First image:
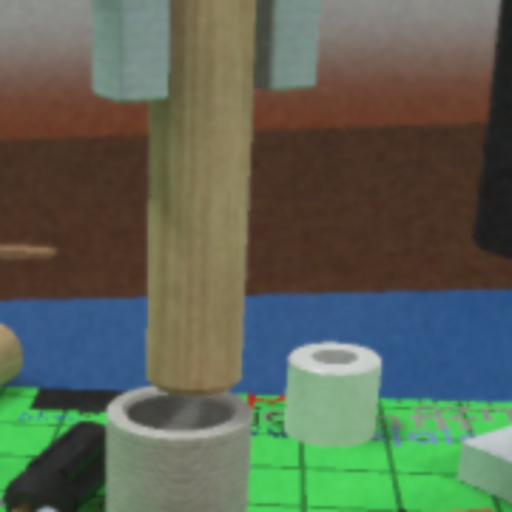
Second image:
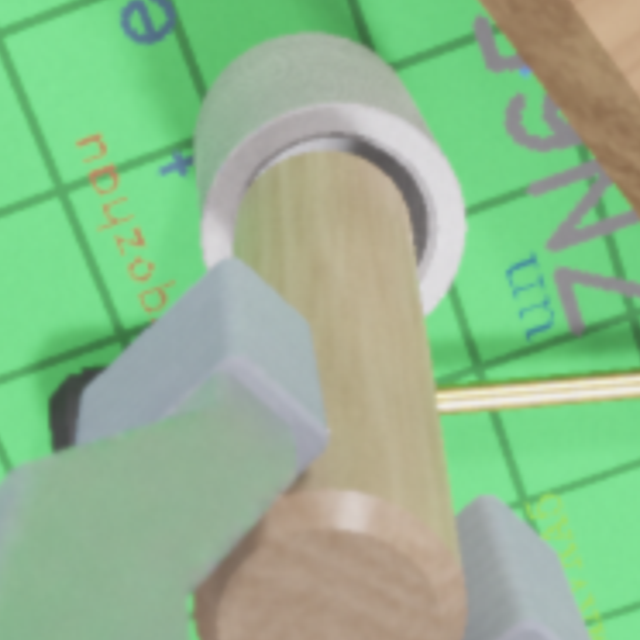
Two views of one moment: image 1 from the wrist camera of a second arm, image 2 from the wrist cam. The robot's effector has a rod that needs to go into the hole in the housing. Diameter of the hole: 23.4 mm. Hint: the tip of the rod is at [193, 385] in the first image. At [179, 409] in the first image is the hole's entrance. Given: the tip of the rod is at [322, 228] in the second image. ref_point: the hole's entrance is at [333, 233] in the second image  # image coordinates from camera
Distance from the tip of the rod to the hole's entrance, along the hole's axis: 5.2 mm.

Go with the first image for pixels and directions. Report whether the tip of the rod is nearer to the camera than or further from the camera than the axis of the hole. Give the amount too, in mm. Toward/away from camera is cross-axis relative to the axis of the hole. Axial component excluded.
0.8 mm further
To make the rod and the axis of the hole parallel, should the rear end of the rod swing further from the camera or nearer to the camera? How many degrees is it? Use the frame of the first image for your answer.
5.3° nearer
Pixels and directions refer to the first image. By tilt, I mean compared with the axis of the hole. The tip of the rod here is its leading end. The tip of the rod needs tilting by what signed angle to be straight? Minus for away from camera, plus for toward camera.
-5.3°
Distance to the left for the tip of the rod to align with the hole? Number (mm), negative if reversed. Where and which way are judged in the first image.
3.0
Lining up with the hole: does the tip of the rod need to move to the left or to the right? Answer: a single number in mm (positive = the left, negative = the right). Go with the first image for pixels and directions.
3.0
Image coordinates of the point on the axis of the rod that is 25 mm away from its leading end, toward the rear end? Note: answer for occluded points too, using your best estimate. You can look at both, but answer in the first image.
[196, 271]
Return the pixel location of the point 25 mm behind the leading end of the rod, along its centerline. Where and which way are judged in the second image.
[323, 313]
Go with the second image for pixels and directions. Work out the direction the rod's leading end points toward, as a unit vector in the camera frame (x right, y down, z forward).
[0.06, -0.39, 0.92]
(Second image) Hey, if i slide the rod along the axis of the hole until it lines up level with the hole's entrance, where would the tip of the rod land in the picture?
[318, 214]
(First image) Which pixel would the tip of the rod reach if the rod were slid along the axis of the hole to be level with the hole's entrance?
[192, 407]
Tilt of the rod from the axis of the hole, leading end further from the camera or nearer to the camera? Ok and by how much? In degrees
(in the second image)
0.8° nearer
